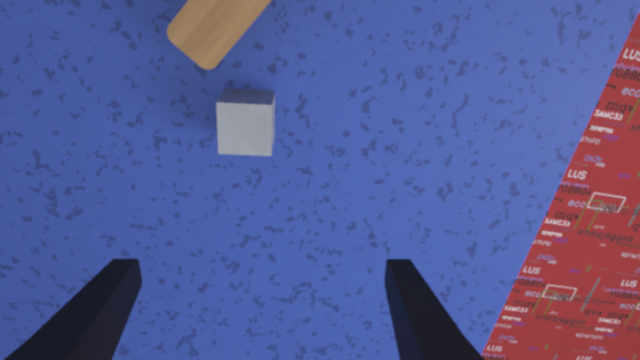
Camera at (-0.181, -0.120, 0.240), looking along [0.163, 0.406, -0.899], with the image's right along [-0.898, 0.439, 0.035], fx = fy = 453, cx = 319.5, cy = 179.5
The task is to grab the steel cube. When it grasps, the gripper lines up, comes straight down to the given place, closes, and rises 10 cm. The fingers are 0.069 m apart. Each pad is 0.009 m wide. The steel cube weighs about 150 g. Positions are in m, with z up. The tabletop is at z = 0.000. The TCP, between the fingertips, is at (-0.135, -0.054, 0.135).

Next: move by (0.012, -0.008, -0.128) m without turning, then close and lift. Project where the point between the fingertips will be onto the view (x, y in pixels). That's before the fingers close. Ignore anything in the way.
(254, 120)

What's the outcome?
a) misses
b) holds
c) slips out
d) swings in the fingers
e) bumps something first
b

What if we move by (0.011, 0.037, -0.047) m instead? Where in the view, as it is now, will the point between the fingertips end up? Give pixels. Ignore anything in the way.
(294, 274)

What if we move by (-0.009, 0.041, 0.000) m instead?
(353, 352)

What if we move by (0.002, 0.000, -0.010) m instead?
(261, 252)
